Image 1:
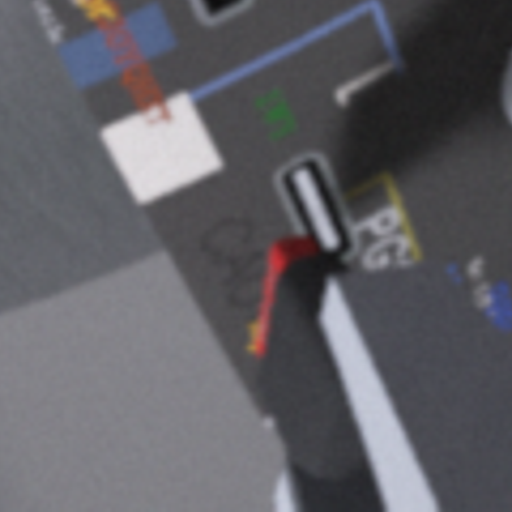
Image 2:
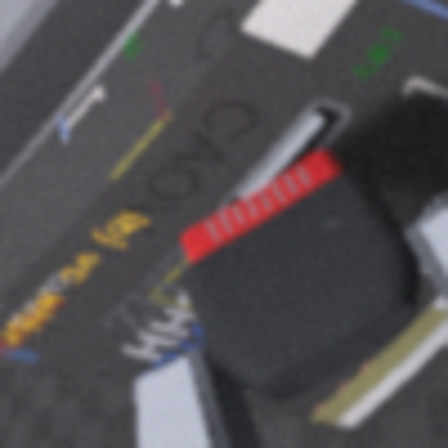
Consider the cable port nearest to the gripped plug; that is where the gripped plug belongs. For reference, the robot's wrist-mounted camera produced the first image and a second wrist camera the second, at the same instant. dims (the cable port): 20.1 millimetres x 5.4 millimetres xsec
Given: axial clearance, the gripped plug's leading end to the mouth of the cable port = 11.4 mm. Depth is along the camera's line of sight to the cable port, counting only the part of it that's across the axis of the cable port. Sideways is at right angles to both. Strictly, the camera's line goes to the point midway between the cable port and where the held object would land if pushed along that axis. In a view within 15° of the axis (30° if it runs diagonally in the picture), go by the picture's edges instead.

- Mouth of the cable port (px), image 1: (318, 213)
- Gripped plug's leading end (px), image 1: (282, 294)
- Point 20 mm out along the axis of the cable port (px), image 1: (374, 304)
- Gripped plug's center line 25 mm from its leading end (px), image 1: (354, 427)
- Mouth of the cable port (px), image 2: (283, 164)
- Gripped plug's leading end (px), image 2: (260, 202)
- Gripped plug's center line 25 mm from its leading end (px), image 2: (338, 349)
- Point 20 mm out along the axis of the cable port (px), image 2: (337, 266)
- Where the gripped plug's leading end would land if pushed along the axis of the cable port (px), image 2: (233, 145)
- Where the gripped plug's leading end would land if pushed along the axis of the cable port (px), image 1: (257, 242)
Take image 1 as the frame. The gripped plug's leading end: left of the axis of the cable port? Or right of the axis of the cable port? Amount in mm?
Left, 8.8 mm
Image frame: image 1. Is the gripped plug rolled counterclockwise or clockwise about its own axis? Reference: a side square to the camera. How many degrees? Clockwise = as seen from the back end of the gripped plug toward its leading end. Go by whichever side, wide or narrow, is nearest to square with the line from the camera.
Clockwise, 26°
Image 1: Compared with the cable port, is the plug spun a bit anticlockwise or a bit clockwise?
clockwise
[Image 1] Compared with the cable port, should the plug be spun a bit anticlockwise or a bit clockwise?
anticlockwise
